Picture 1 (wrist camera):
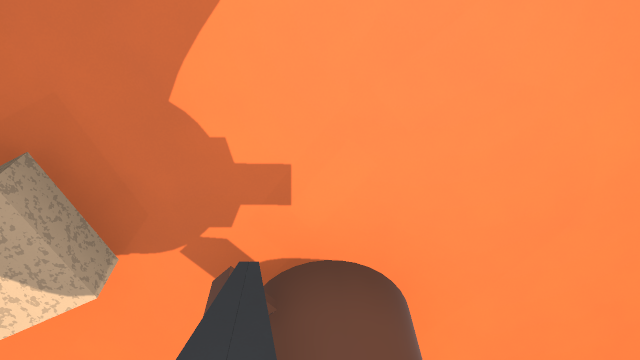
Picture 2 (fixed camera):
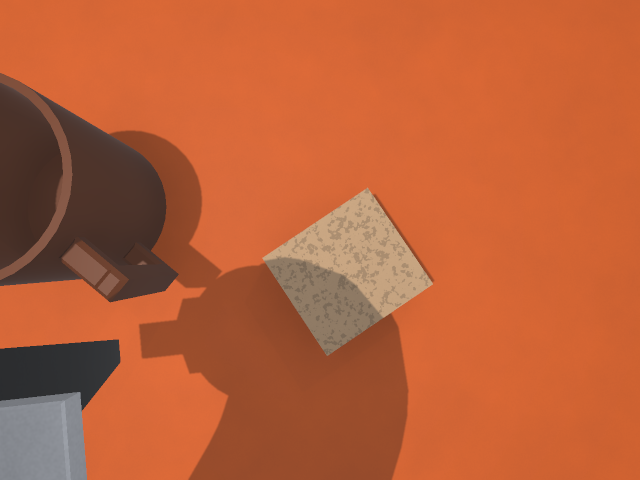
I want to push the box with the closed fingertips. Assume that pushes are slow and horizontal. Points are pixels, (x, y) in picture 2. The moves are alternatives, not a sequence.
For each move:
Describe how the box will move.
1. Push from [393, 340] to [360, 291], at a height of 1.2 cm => It slides along with almost no turn.
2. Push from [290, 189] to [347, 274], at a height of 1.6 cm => It slides along with almost no turn.
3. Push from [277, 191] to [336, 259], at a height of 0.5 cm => It slides along with almost no turn.
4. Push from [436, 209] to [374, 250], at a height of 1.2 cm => It slides along with almost no turn.
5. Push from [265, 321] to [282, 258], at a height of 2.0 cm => It slides, and turns clockwise by about 20° (seen from above).
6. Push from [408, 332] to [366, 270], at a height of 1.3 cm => It slides, and turns counterclockwise by about 15° (seen from above).
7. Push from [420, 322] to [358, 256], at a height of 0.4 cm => It slides, and turns counterclockwise by about 30° (seen from above).
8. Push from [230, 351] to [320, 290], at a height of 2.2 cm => It slides along with almost no turn.
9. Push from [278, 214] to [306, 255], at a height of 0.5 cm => It slides, and turns counterclockwise by about 15° (seen from above).
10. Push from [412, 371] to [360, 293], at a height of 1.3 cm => It slides along with almost no turn.
